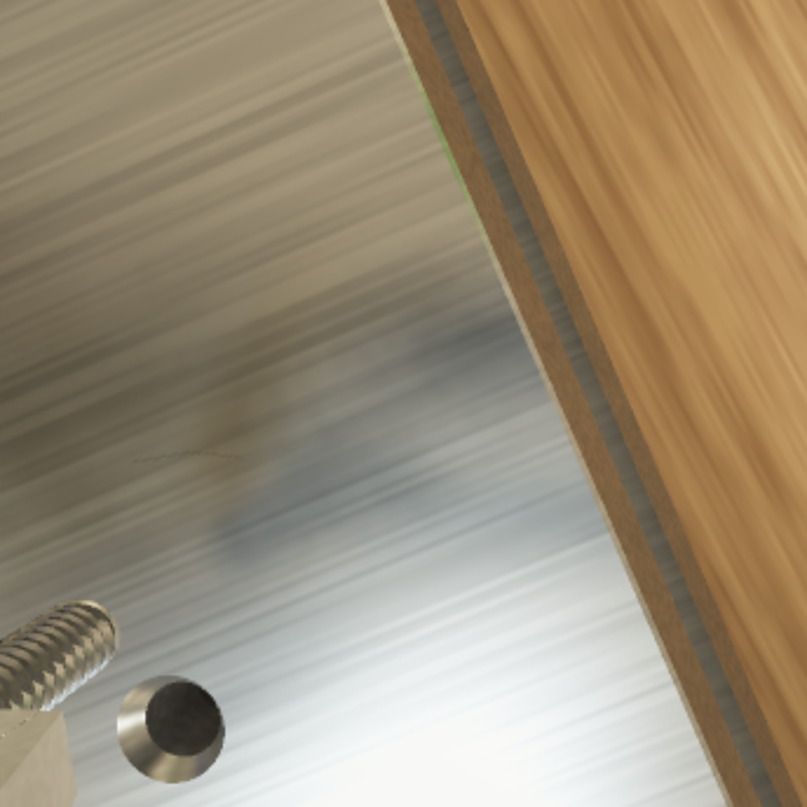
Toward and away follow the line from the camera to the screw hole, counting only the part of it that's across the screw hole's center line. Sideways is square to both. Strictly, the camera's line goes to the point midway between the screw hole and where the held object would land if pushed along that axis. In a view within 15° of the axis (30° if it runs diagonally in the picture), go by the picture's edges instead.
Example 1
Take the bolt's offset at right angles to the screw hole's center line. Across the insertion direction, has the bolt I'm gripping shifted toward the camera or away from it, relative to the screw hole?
It has shifted toward the camera.
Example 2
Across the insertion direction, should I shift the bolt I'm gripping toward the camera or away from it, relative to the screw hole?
I should shift it away from the camera.
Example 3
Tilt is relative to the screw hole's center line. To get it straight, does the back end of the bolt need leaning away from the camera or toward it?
Away from the camera
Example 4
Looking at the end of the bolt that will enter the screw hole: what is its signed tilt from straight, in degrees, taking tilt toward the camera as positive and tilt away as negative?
-6°
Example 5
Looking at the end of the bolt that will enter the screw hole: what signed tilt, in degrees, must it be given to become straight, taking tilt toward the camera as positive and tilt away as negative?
6°
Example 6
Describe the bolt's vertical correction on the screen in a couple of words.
Move it down
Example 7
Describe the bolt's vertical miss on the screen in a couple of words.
Too far up
